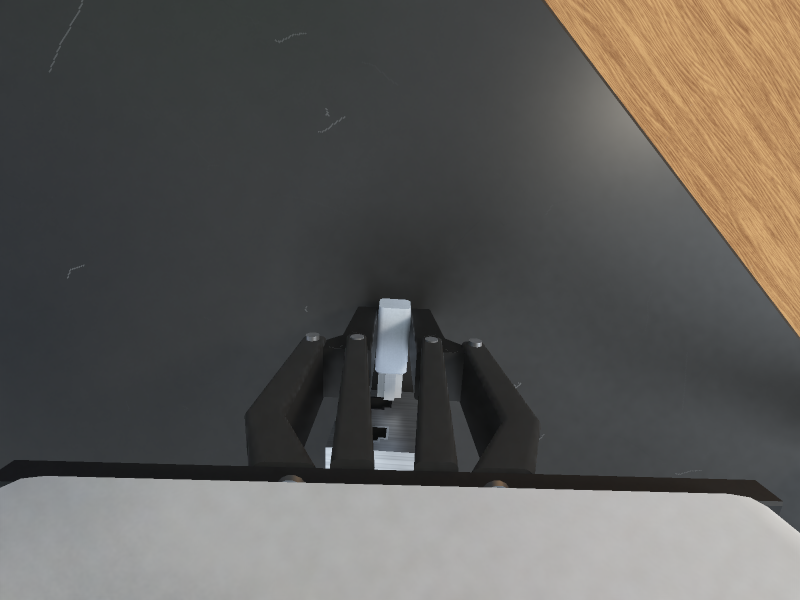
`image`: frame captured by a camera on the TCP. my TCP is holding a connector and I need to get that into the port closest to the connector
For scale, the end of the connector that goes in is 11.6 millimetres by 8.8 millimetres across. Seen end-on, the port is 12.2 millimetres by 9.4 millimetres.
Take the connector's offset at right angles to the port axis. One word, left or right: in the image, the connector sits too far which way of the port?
right
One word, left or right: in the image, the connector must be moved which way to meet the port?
left
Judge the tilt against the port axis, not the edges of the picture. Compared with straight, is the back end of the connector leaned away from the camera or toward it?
Toward the camera
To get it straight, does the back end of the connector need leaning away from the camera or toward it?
Away from the camera
